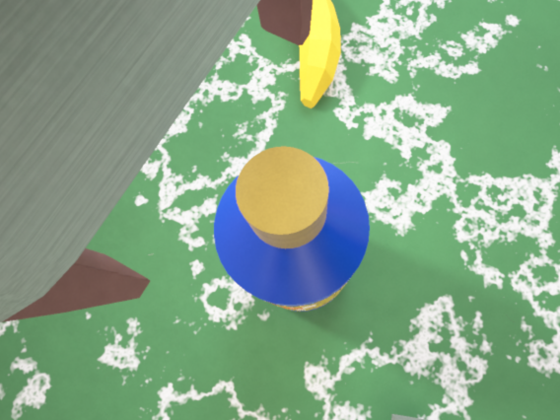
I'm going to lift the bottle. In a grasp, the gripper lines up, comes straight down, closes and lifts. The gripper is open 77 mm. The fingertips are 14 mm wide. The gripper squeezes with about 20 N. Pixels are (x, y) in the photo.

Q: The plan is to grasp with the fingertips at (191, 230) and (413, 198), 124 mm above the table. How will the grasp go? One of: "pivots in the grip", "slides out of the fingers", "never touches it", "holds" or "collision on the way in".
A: holds
